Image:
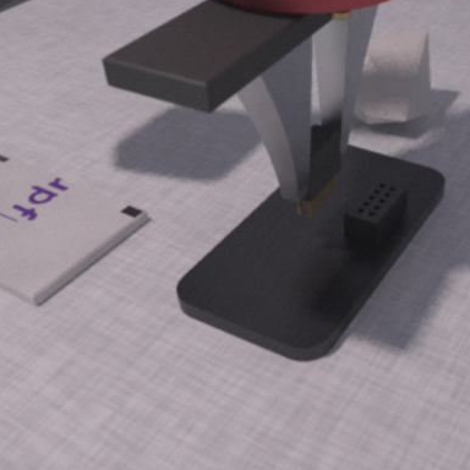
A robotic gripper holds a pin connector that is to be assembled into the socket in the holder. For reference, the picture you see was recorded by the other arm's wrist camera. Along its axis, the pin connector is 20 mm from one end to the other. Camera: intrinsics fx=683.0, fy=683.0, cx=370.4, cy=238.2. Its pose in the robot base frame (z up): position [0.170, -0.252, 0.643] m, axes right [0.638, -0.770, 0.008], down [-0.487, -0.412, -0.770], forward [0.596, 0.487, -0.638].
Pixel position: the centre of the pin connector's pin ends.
(317, 201)

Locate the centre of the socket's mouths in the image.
(376, 199)

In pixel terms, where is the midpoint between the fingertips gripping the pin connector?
(316, 174)

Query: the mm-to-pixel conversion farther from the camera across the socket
2.0

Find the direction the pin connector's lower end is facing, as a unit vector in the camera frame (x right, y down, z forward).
[0.04, 0.78, 0.63]

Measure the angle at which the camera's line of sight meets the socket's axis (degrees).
54

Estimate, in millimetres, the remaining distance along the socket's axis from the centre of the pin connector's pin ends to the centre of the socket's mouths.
1.7 mm

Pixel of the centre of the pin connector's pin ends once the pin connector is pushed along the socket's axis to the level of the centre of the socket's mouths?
(317, 205)

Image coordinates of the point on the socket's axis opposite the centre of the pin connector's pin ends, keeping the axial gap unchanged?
(376, 194)

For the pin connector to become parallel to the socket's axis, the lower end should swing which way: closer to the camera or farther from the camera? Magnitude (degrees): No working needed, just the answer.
1° farther

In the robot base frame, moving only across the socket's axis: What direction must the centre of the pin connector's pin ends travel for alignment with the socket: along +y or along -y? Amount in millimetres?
11.4 mm -y

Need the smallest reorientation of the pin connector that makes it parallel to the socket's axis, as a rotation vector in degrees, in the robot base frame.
[3, 1, 0]

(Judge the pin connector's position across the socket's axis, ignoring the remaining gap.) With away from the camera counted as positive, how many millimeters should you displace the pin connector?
2.7 mm

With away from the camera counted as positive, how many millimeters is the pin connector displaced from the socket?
-2.7 mm

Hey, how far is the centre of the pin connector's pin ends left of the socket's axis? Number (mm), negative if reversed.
+17.6

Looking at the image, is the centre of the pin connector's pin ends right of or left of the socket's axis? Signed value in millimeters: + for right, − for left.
-17.6

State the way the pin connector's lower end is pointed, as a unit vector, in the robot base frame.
[0.02, -0.05, -1.00]

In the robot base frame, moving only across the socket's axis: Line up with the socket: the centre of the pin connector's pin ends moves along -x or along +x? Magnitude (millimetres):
13.7 mm +x

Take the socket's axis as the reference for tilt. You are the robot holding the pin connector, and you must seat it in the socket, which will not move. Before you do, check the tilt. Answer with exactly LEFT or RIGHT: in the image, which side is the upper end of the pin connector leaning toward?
LEFT

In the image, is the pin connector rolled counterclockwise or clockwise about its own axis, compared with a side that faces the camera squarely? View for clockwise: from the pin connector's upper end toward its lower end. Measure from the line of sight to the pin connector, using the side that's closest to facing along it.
clockwise
